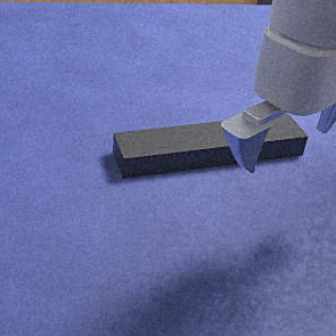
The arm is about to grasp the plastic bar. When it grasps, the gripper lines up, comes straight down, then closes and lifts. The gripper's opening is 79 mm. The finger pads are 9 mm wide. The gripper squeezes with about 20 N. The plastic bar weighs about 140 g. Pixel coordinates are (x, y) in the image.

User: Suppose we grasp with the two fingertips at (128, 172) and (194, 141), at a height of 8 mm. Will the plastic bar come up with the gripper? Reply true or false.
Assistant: false
